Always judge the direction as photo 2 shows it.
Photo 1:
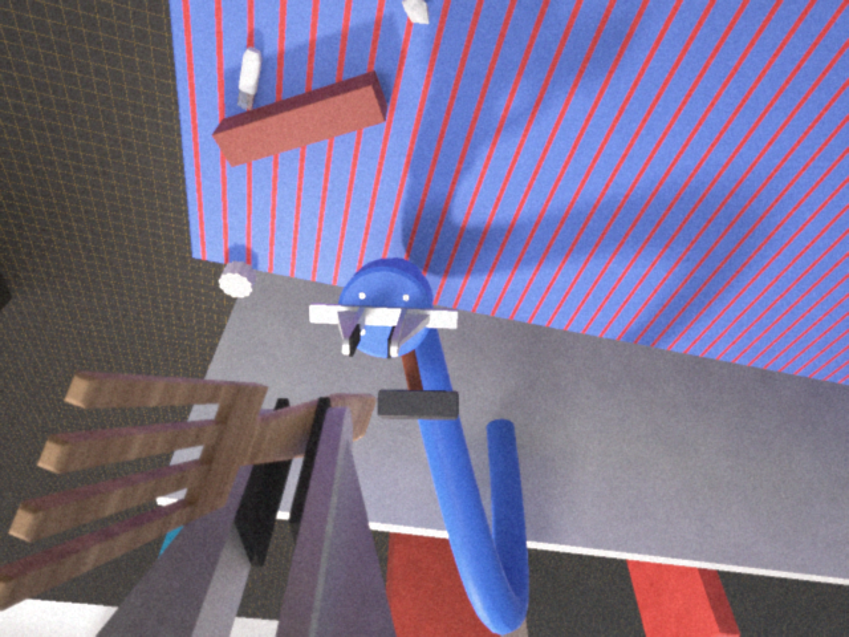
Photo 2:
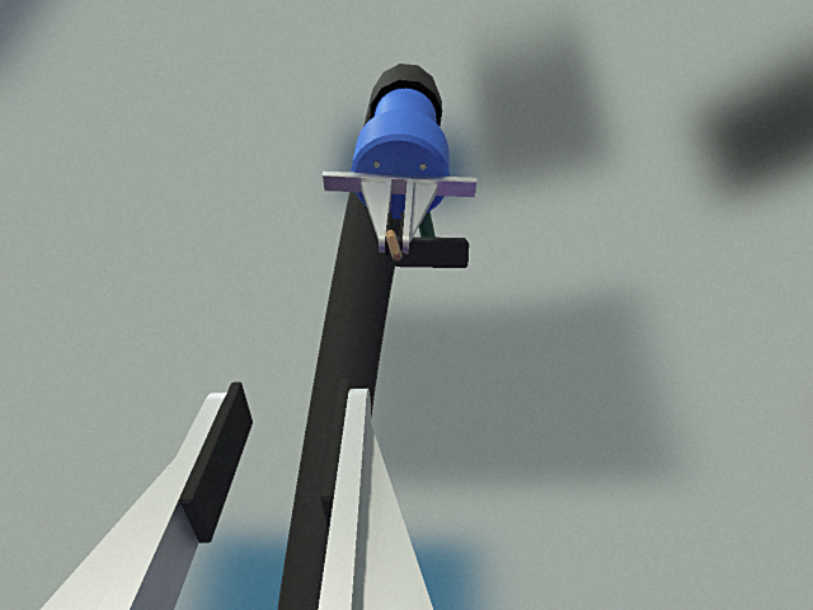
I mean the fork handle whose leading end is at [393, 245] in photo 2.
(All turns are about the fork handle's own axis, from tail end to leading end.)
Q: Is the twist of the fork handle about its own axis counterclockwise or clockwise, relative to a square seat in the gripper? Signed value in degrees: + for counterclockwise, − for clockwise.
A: 20

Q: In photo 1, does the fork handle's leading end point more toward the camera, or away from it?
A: Away
